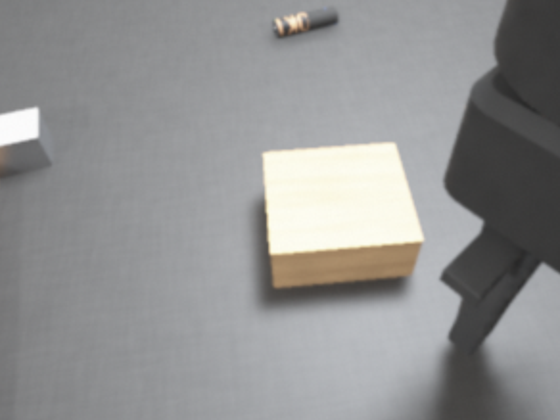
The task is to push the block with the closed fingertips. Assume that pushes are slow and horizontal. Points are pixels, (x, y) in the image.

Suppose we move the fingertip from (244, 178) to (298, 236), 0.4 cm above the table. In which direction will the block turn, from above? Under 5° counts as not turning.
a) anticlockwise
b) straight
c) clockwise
a
